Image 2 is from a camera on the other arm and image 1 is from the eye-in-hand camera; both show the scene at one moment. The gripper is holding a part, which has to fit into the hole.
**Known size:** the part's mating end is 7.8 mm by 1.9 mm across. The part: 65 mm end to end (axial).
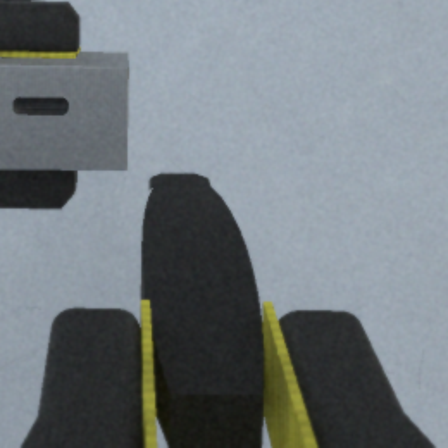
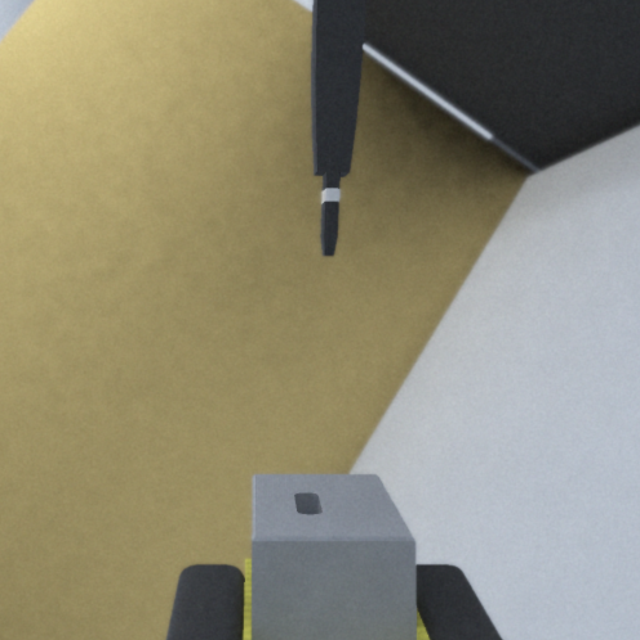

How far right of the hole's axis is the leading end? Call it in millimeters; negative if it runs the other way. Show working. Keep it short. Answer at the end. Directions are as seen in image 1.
Leading end at (178, 177), hole at (40, 106)
Gap along the axis ≈ 27.6 mm
Pushed straight in, it lands at (170, 134)
Its miss has a component of 129.5 px right
Scale that way ≈ 6.48 px/mm
Offset = 129.5 / 6.48 = 20.0 mm
Answer: 20.0
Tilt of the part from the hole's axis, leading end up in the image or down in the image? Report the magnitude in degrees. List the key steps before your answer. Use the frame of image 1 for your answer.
Leading end at (178, 177)
50 mm back along its center line: (203, 341)
If it were straight, that would be at (205, 315)
The difference has a component of 25.3 px down in the image
At about 11.5 px/mm, that's 25.3 / 11.5 = 2.2 mm
Its tail end leans asin(2.2 / 50) = 3° that way, so its leading end points up in the image
Answer: up, 3°
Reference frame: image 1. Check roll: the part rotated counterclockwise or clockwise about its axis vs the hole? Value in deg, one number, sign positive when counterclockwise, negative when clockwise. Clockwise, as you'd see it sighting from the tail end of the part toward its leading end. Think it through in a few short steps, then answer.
Across its leading end, its midline runs from (158, 177) to (198, 178)
Matched to the hole, that would run from (158, 177) to (198, 178)
So it's rolled about 0°
Answer: 0
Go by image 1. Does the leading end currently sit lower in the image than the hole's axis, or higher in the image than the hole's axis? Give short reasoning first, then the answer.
Leading end at (178, 177), hole at (40, 106)
Gap along the axis ≈ 27.6 mm
Pushed straight in, it lands at (170, 134)
Its miss has a component of 28.5 px down in the image
Scale that way ≈ 6.56 px/mm
Offset = 28.5 / 6.56 = 4.3 mm
Answer: lower
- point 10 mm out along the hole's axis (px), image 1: (35, 118)
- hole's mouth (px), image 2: (307, 503)
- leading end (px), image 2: (328, 256)
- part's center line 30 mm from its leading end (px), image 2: (336, 38)
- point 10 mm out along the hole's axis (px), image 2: (307, 412)
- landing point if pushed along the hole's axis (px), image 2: (329, 461)
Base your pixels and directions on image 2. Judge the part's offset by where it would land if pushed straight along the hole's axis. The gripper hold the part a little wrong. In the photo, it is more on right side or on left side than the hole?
Right side
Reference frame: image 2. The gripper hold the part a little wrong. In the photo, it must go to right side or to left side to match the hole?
Left side
